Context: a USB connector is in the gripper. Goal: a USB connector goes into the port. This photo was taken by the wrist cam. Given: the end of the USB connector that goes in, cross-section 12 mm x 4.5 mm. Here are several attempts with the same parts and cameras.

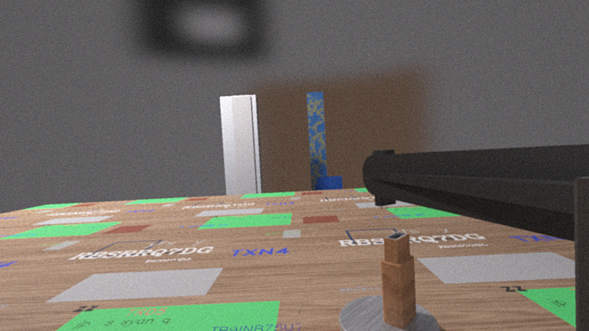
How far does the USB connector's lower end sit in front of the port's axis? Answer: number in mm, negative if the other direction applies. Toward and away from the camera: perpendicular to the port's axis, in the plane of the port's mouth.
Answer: -3

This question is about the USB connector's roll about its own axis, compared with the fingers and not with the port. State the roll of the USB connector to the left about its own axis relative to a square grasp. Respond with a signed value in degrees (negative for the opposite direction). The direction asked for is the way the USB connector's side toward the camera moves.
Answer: -11

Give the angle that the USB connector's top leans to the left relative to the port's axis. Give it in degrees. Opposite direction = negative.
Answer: 0

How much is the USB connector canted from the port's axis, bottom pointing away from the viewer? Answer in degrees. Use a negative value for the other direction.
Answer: 0

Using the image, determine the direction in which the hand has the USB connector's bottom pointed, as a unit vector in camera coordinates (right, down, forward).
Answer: [0.05, 1.00, 0.04]

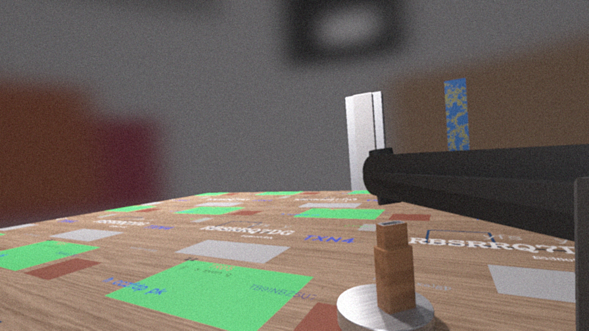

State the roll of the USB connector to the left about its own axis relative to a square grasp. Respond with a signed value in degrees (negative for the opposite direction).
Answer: 13

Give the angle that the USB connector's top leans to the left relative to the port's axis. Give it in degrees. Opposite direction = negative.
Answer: 6

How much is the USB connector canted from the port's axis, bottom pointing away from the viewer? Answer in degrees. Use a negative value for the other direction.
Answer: -6

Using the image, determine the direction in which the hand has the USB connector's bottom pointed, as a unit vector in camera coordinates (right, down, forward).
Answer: [0.14, 0.98, -0.11]

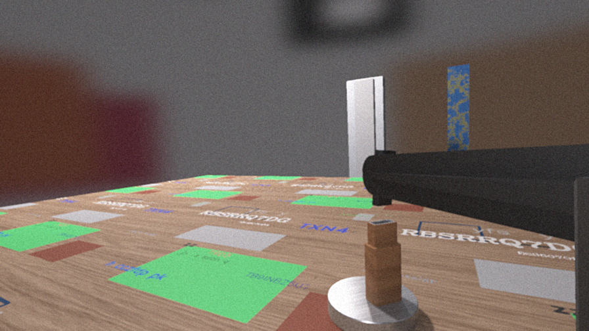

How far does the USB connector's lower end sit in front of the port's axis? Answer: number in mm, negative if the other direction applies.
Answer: 4

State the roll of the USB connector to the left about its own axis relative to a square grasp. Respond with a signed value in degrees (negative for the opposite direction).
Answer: -17

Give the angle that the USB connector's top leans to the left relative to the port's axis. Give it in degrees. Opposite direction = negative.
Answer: -4

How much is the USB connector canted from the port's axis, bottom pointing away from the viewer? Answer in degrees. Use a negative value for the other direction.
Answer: -3

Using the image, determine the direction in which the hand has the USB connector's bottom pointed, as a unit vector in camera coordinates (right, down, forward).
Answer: [-0.04, 1.00, 0.05]

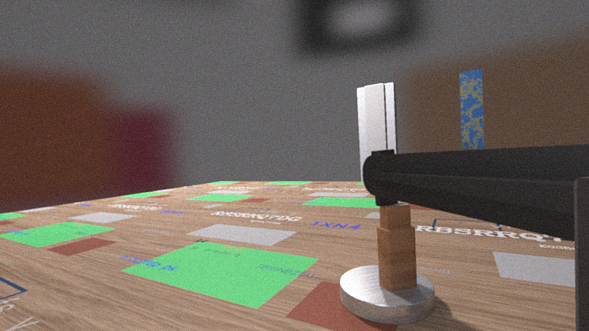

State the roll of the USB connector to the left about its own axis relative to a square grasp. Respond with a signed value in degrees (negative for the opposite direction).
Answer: 0

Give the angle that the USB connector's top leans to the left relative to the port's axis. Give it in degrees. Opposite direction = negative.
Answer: 2

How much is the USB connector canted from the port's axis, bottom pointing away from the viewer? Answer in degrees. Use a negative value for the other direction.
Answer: 1

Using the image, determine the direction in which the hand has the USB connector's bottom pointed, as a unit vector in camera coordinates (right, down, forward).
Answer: [0.10, 0.99, 0.05]

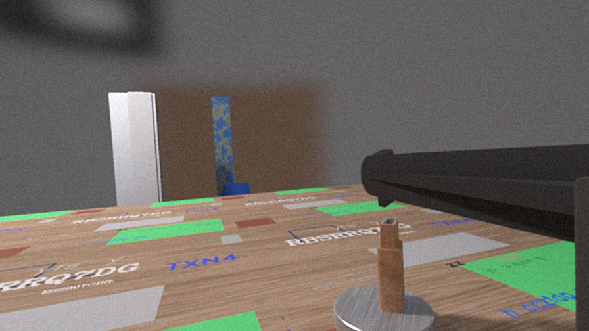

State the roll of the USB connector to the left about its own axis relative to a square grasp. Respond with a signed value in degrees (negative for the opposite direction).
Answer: -17

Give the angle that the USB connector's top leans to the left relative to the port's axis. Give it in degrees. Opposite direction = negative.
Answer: 4

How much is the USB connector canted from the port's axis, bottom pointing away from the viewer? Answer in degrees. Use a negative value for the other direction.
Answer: 19

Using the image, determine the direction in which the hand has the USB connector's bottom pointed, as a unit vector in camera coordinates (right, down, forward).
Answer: [0.21, 0.92, 0.32]

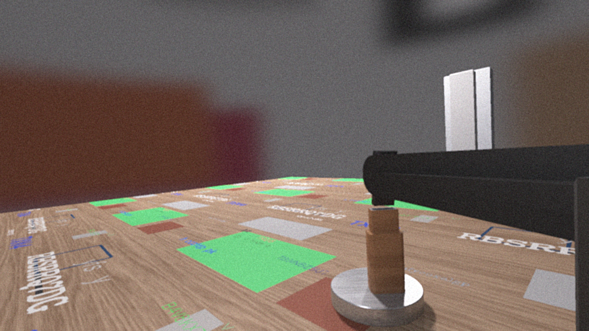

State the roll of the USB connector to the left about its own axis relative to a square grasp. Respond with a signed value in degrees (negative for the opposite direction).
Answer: 12

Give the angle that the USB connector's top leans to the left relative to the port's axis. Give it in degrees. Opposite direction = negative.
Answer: -5

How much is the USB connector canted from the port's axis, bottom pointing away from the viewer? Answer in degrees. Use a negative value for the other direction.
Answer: 4

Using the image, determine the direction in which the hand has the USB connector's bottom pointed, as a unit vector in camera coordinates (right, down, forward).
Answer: [0.00, 0.99, 0.13]

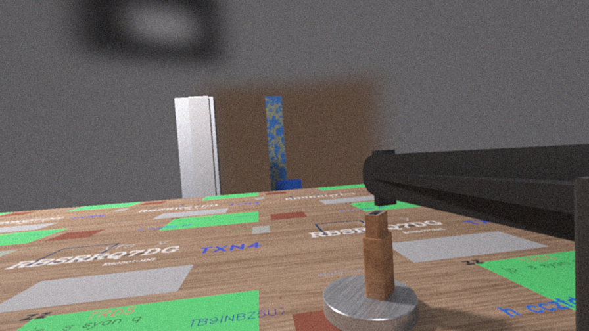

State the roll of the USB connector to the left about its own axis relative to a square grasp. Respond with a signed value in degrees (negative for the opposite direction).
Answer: -3

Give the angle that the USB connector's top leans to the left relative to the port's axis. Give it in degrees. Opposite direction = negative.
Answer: -1

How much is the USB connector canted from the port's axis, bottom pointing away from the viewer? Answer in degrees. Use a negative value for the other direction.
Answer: 0

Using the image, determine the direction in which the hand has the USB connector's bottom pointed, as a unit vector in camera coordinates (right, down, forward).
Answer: [0.05, 1.00, 0.04]

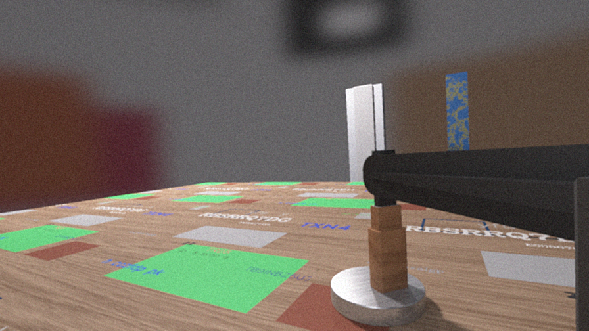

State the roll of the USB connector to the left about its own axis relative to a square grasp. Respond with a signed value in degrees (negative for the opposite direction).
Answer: 0

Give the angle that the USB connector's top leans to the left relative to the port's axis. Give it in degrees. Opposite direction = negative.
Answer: 0

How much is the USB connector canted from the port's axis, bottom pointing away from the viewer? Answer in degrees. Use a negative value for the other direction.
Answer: 0

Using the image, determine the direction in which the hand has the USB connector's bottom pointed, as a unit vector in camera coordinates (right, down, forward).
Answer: [0.05, 1.00, 0.04]
